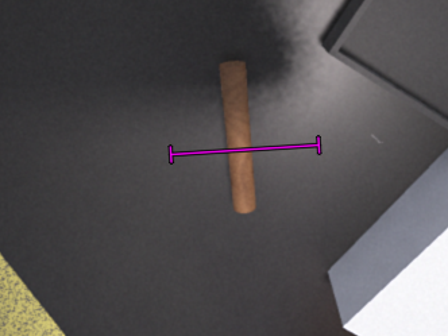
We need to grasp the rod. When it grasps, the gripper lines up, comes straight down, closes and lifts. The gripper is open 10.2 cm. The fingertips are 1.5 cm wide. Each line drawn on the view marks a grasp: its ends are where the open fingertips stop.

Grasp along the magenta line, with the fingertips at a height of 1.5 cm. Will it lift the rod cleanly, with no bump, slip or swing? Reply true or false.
false
